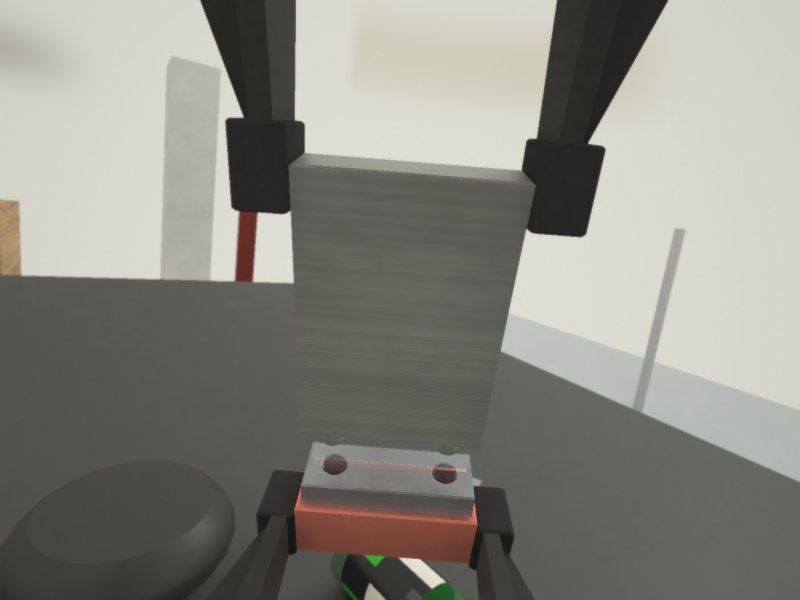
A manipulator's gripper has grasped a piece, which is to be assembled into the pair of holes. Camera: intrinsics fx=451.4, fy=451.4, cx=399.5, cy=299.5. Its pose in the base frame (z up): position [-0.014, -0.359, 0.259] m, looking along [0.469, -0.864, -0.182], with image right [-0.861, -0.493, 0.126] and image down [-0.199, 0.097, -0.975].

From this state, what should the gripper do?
It's lined up and straight, so slide it straight in.
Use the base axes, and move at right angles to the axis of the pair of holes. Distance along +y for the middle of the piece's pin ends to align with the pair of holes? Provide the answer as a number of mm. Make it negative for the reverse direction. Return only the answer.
-0.4
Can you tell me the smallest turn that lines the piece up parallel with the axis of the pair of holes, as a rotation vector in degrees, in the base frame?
[0, 0, 0]
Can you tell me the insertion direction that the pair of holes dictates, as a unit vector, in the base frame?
[0.10, -0.29, -0.95]
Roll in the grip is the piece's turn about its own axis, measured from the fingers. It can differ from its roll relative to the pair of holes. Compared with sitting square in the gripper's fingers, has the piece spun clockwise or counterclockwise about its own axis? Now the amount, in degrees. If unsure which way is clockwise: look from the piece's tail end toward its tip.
0°
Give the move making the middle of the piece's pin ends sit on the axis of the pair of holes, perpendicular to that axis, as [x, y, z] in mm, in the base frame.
[-0.3, -0.4, 0.1]
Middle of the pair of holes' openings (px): (389, 468)
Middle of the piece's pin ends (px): (389, 444)
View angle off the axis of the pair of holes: 42°
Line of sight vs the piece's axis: 44°
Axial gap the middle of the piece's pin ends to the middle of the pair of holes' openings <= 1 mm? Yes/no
No
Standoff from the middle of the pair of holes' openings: 8.8 mm
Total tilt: 0°
